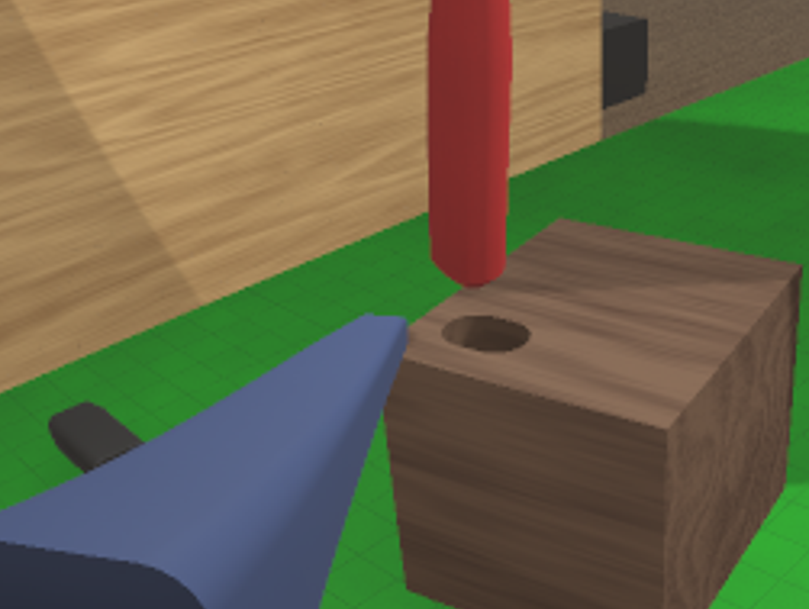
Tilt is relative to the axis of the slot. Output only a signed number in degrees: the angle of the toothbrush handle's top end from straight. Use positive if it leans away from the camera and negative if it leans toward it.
-17

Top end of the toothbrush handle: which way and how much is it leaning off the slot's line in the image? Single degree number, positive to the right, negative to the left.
3°

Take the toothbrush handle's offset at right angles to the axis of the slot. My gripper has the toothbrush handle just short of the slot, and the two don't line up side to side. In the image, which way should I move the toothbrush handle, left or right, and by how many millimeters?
Right, 3.0 mm

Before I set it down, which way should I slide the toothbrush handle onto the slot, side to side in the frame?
Right

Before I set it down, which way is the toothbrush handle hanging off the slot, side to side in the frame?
Left
